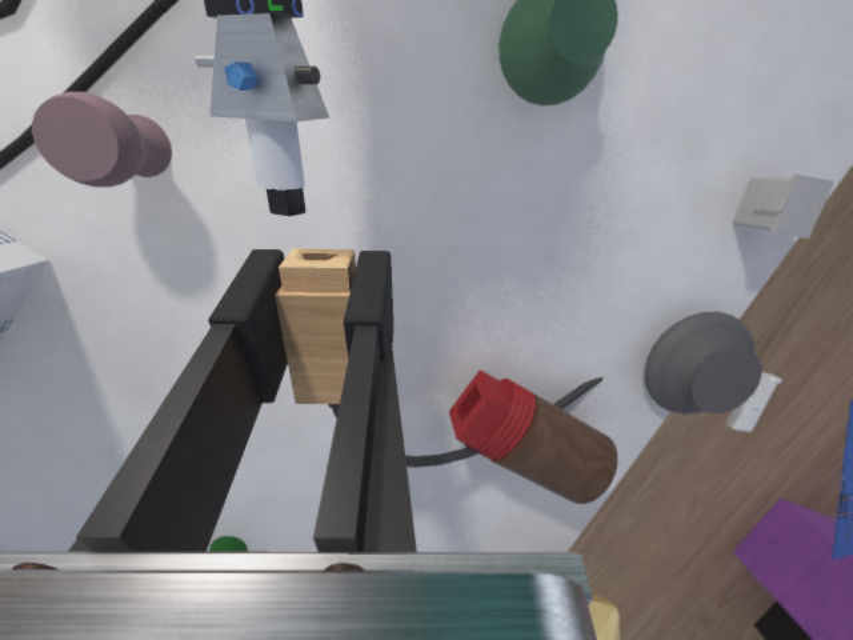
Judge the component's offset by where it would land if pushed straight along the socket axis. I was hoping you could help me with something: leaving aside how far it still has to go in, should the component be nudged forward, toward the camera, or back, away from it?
back

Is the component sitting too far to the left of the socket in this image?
Yes

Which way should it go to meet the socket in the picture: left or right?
Right
